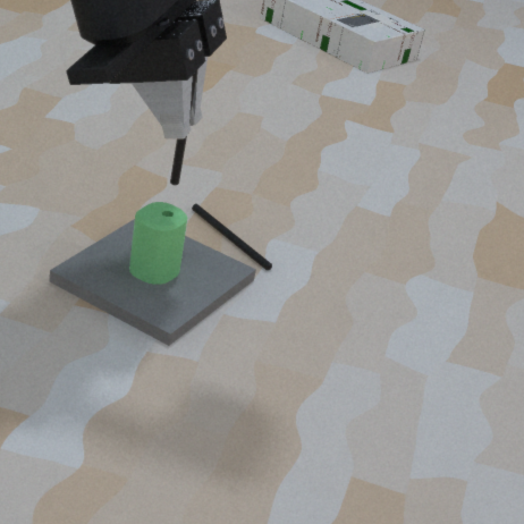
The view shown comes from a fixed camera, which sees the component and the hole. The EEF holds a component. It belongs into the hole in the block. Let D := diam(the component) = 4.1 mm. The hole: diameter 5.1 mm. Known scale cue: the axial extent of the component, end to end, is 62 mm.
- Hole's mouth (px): (167, 213)
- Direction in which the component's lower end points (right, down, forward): [-0.09, 0.72, 0.69]
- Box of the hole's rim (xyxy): [162, 210, 173, 216]
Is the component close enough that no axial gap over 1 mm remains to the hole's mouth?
No
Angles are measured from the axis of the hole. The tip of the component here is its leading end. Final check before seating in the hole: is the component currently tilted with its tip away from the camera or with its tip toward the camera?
It is tilted with its tip 6° away from the camera.
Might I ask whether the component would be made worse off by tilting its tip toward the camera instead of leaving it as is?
No
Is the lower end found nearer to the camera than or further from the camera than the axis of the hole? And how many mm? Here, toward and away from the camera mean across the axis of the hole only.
0 mm
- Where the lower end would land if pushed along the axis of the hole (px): (170, 214)
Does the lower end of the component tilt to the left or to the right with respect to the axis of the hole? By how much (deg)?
Left, 1°
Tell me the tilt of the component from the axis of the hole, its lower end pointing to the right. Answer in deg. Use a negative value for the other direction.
-1
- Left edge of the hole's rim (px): (162, 212)
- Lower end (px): (174, 183)
